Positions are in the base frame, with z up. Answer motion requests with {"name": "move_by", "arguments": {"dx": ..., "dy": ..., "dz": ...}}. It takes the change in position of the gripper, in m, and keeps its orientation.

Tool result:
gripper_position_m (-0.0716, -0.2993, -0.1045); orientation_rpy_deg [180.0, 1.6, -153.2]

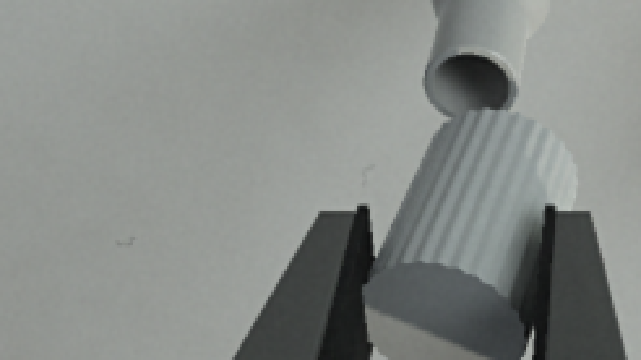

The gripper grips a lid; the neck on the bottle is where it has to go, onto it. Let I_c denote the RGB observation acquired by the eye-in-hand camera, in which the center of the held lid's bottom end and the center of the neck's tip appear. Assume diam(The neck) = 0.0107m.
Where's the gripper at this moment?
(-0.0716, -0.2993, -0.1045)
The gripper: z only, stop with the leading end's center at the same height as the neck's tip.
{"name": "move_by", "arguments": {"dx": 0.0000, "dy": 0.0000, "dz": -0.0051}}
